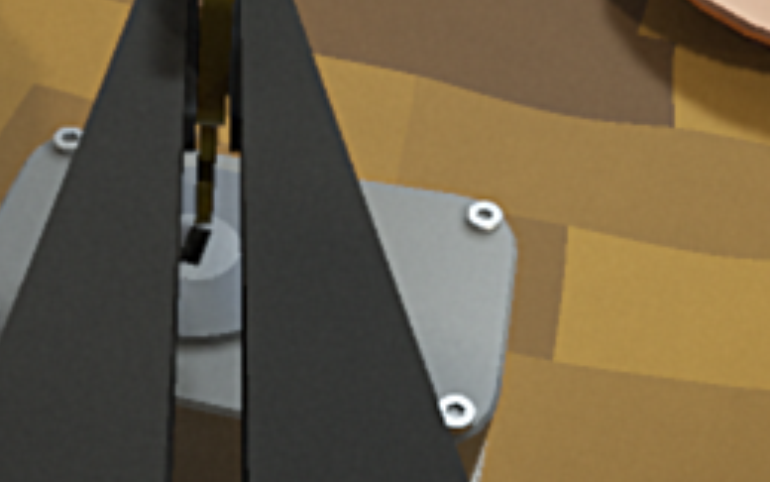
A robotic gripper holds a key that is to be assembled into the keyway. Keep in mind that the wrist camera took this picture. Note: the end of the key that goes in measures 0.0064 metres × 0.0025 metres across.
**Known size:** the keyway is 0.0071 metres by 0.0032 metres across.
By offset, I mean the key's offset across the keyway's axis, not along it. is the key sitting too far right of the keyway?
yes

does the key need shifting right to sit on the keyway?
no

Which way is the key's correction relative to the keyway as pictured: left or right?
Left

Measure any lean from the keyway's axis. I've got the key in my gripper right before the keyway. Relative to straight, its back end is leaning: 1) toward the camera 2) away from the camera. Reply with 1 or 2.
2

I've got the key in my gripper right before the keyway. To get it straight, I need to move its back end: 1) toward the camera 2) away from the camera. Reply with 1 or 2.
1

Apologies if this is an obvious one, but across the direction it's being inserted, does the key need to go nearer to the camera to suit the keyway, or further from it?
nearer

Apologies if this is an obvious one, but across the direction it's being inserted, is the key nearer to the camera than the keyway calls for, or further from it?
further

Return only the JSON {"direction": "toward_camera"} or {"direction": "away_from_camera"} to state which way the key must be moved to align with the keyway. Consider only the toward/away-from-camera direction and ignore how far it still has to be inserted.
{"direction": "toward_camera"}

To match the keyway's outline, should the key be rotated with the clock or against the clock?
with

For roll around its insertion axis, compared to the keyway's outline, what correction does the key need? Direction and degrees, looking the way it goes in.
Clockwise 14°

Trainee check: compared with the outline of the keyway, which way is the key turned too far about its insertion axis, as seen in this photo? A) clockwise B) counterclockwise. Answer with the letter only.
B
